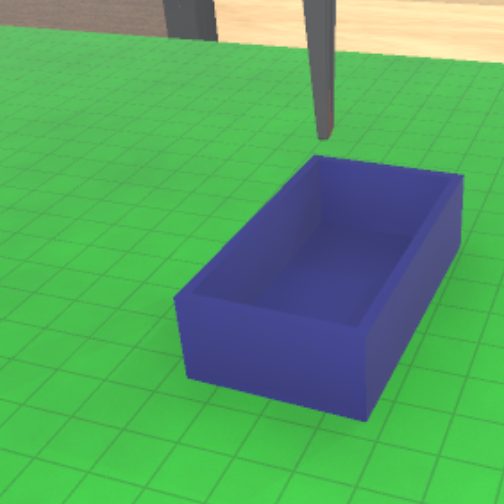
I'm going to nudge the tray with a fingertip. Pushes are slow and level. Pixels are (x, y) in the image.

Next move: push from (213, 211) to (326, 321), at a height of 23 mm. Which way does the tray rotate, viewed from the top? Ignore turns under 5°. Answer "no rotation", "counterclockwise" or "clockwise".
counterclockwise
